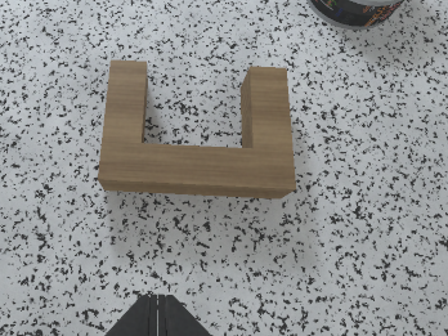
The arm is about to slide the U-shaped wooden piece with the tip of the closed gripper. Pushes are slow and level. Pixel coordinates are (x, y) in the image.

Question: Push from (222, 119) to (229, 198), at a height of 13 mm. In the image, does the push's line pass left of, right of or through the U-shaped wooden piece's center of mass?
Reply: Right of it

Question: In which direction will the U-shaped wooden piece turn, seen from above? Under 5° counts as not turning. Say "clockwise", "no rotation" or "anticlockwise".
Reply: clockwise
